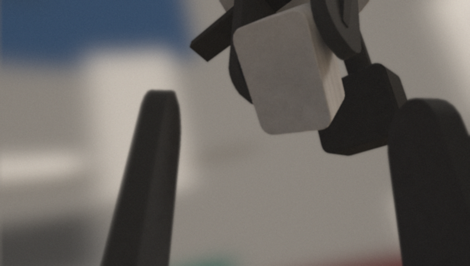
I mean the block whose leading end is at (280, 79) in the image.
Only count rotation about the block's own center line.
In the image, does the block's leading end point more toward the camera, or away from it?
toward

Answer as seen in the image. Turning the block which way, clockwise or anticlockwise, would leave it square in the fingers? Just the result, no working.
anticlockwise

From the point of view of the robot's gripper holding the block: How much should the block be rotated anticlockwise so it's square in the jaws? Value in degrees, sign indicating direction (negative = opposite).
-16

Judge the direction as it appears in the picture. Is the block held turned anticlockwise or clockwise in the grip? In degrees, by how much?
16 degrees clockwise

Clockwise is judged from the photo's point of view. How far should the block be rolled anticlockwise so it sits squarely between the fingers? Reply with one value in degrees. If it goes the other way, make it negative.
16
